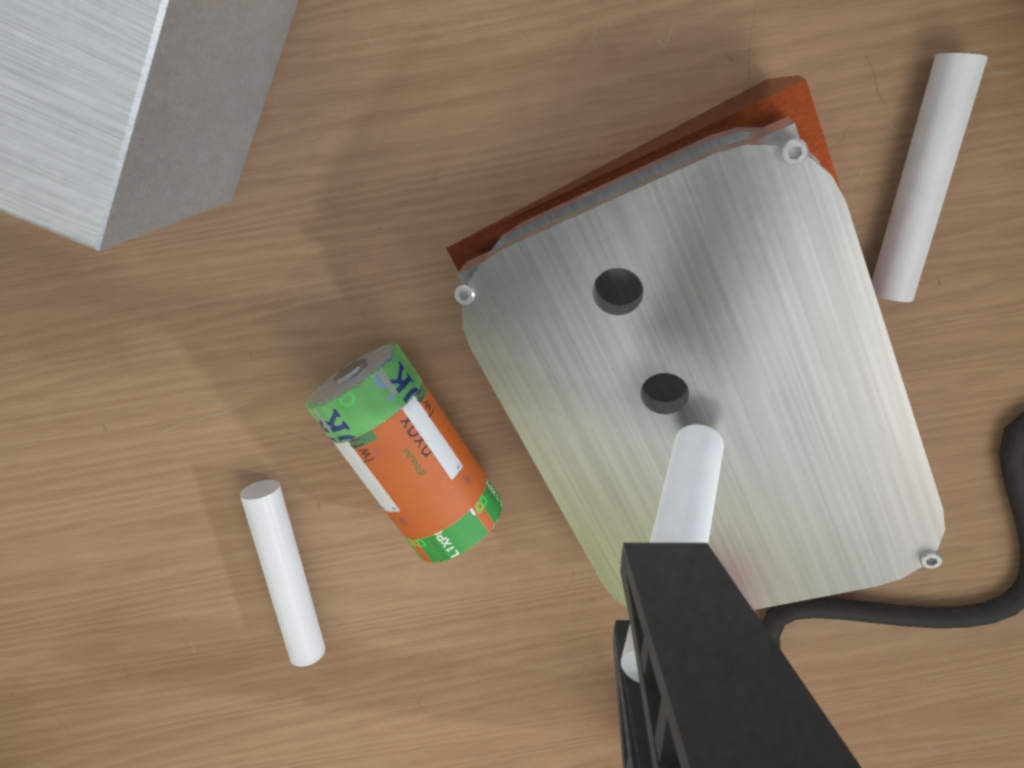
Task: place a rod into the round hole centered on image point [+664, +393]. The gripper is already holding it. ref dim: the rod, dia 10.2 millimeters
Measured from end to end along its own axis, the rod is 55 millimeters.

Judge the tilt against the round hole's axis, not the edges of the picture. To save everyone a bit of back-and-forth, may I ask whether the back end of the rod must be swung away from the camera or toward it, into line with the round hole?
Toward
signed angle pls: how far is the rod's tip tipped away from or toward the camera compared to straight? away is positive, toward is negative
-8°
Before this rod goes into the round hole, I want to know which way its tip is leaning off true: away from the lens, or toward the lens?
Toward the lens
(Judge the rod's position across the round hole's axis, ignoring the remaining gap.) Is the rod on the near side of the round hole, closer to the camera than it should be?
No
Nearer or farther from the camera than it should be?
farther
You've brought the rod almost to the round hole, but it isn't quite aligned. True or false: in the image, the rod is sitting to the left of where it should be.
False
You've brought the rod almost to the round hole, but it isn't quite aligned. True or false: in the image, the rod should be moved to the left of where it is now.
True
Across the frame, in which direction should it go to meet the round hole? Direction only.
left
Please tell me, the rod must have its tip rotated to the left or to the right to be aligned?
To the left.
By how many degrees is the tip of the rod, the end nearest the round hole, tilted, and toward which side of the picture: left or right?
9° to the right
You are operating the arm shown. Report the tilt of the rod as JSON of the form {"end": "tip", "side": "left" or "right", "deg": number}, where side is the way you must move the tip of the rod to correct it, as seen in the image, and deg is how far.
{"end": "tip", "side": "left", "deg": 9}
